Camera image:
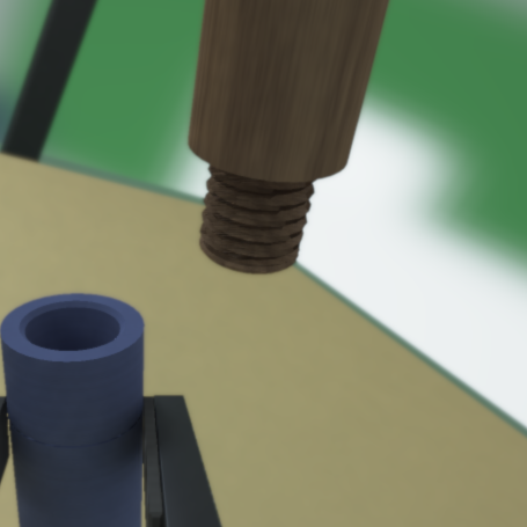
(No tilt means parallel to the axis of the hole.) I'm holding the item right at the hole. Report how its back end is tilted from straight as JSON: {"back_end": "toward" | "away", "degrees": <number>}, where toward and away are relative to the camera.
{"back_end": "toward", "degrees": 8}

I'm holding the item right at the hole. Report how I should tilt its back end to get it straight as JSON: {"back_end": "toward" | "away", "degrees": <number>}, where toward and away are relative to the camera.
{"back_end": "away", "degrees": 8}

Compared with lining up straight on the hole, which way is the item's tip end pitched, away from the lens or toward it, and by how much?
Away from the lens, 8°

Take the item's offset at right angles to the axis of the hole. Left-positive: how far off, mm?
-29 mm

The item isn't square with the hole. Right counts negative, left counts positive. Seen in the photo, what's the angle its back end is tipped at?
-4°

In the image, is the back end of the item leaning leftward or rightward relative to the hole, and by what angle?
Rightward, 4°

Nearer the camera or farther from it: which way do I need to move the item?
Farther from it.
